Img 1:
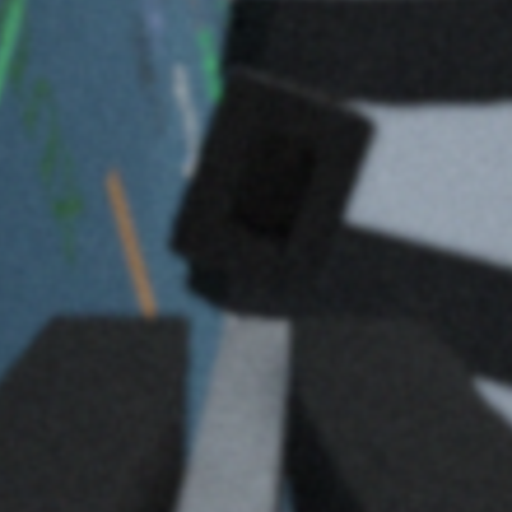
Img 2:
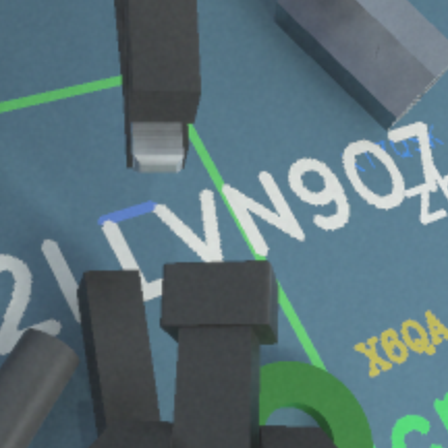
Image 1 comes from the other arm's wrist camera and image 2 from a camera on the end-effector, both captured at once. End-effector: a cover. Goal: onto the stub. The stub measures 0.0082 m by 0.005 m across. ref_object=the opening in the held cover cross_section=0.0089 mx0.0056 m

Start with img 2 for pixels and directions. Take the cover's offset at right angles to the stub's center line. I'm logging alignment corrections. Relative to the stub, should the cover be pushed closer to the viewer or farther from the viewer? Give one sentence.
It should be pushed closer to the viewer.

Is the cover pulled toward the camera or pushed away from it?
pushed

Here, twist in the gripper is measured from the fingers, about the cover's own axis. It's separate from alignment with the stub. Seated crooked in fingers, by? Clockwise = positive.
-11°

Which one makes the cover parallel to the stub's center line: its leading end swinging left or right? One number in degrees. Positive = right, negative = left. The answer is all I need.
-6

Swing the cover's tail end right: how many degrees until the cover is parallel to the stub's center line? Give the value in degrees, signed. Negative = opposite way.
6

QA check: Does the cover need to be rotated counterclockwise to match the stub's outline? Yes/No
No

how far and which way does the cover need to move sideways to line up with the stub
9.4 mm left

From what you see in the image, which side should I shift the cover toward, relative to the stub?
The left

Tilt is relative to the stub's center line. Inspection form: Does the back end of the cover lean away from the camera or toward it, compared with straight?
The back end leans 4° away from the camera.

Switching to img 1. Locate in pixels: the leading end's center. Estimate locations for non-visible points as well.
(272, 187)

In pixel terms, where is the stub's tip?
(260, 368)

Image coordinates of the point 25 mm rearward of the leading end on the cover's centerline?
(263, 157)

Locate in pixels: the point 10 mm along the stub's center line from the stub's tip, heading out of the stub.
(266, 327)

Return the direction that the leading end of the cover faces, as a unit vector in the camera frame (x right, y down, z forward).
[0.01, 0.06, -1.00]

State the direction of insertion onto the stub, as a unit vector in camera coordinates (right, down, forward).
[-0.07, 0.16, -0.98]

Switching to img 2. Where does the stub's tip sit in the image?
(158, 168)

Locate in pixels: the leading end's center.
(223, 274)

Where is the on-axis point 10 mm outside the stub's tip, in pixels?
(161, 221)

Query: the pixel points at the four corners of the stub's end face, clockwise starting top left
(140, 163), (177, 164), (175, 172), (139, 172)

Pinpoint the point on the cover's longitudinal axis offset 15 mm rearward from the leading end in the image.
(219, 364)

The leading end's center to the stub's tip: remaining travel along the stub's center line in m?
0.0196 m

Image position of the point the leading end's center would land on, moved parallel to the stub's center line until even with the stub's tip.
(213, 169)

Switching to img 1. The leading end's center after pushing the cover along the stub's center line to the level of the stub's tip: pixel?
(260, 245)

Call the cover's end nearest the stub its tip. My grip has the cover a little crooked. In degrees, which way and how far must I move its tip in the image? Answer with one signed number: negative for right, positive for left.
4°

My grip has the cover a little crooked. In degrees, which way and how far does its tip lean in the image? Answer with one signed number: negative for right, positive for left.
-4°
